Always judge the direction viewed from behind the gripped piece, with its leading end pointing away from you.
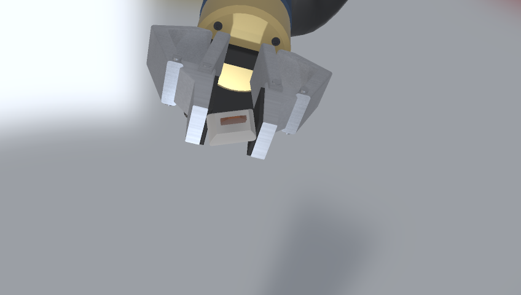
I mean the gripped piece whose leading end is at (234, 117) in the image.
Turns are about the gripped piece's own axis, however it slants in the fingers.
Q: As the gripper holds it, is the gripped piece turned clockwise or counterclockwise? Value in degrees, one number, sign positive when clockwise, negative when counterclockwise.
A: +19.9
